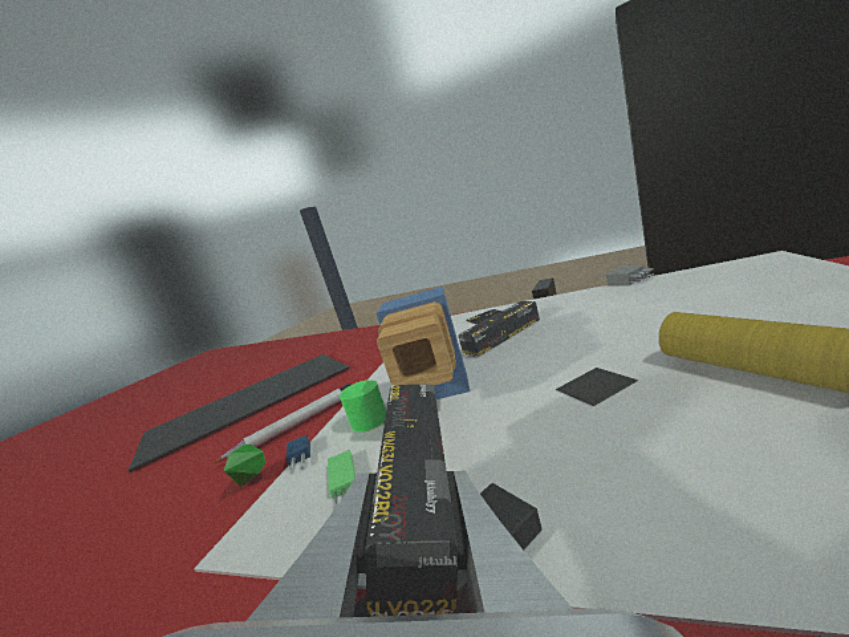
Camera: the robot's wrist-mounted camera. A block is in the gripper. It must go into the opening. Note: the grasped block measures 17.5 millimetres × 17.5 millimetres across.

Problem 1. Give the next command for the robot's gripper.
Swing the block's rear end 3.6° left and 2.8° to the far side, pivoting on its tip. Turn it 16.2° counterclockwise, as seen from its rear end. Shift the block 1.6 mm left and 6.4 mm to the near side. Then slide it straight in.
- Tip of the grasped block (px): (412, 405)
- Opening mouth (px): (415, 359)
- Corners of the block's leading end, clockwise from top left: (389, 384), (434, 384), (434, 424), (390, 425)
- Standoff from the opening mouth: 31.6 mm
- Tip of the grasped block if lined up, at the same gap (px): (410, 389)
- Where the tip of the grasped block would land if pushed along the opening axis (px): (416, 372)
